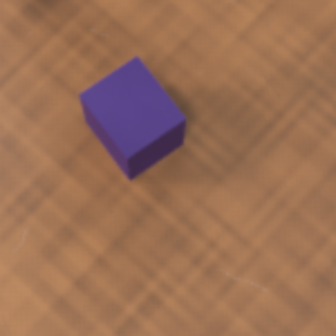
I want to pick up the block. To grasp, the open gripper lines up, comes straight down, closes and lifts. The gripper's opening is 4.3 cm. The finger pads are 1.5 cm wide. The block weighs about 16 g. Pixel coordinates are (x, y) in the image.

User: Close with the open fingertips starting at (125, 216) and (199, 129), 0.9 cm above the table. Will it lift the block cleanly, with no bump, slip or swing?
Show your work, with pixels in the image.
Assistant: Way in: clear.
The fingers overlap it by 1.5 cm from their tips.
They meet a corner or a slope.
That's too steep for friction to hold.
Answer: No.
